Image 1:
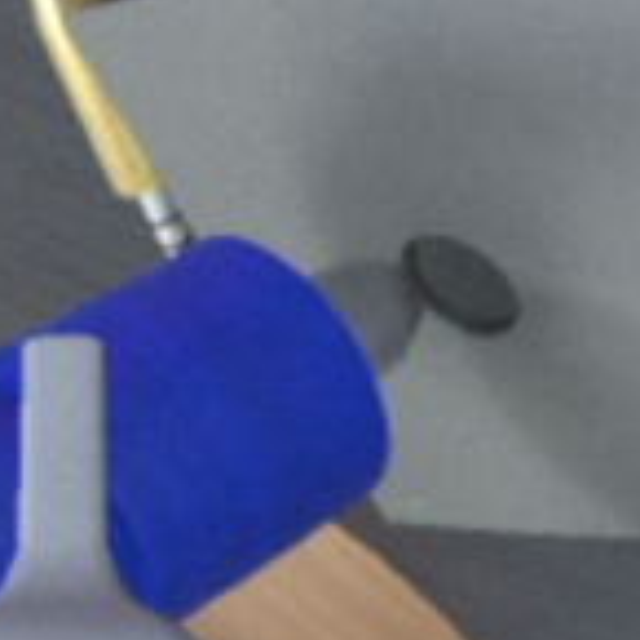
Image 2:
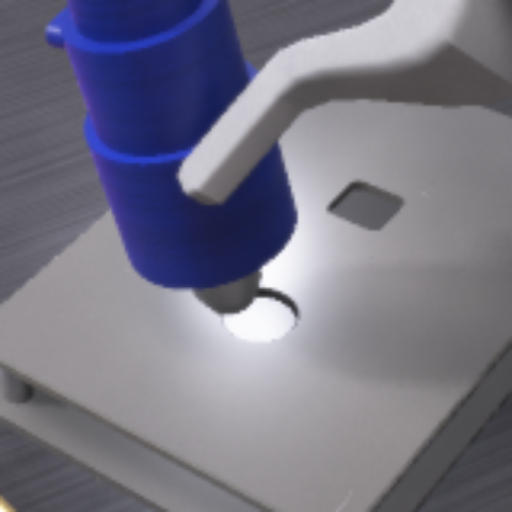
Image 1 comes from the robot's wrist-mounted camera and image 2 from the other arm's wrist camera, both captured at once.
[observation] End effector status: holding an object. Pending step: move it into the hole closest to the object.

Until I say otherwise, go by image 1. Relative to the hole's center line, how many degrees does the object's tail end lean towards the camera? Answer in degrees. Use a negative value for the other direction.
2
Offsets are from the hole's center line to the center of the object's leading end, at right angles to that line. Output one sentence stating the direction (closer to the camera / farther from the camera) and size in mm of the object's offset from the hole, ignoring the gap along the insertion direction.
The object is 1.1 mm farther from the camera.
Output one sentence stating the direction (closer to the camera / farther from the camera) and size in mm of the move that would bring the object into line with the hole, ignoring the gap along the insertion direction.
Move it 1.1 mm closer to the camera.
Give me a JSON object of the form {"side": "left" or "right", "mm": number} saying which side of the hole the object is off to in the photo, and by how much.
{"side": "left", "mm": 4.0}
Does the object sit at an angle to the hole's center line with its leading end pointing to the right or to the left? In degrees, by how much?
Right, 14 degrees
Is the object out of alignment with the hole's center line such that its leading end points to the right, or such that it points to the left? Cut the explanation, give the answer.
Right
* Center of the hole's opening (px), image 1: (458, 287)
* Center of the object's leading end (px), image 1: (392, 295)
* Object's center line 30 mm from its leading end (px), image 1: (112, 472)
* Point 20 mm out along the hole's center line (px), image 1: (326, 449)
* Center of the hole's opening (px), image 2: (259, 313)
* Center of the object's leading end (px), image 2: (232, 299)
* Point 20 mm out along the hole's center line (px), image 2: (261, 214)
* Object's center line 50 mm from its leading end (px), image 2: (145, 21)
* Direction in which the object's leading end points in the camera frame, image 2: [0.30, 0.74, 0.61]
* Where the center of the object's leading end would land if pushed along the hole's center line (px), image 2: (232, 318)
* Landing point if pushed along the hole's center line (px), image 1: (417, 265)
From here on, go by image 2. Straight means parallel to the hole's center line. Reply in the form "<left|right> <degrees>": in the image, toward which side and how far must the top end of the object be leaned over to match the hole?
right 14
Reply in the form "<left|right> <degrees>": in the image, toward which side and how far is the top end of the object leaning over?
left 14
